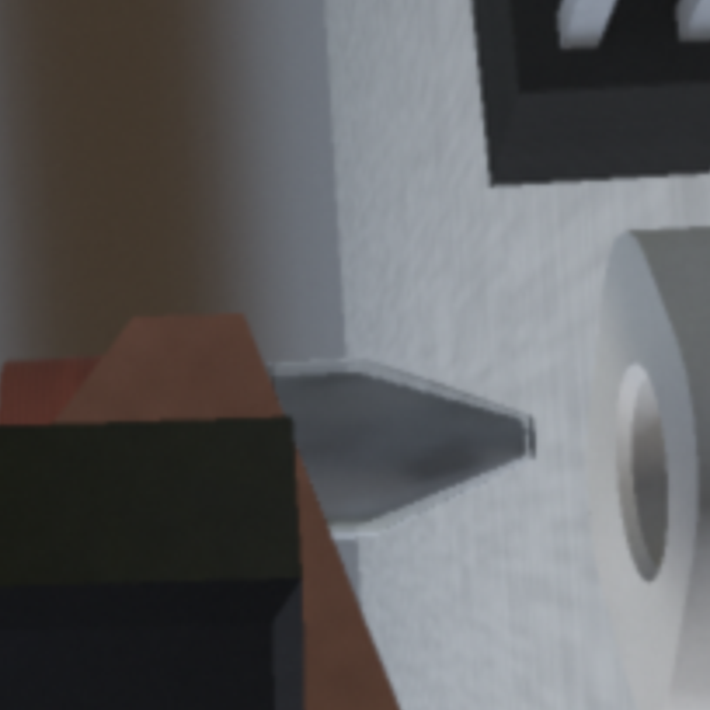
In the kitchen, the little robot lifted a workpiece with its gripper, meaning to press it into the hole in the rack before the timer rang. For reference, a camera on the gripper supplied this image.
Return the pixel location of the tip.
(532, 437)

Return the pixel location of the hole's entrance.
(640, 472)

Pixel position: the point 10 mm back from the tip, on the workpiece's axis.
(414, 444)

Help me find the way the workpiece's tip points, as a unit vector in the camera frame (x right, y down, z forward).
[1.00, -0.06, -0.03]

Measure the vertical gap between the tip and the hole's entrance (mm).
8.7

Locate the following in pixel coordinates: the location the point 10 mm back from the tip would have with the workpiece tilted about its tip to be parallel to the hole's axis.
(414, 444)

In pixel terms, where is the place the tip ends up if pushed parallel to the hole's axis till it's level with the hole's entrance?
(635, 431)

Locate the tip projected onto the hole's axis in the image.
(536, 478)

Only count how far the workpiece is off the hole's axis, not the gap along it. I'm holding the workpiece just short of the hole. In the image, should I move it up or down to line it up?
down

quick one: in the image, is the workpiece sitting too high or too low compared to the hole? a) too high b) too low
a
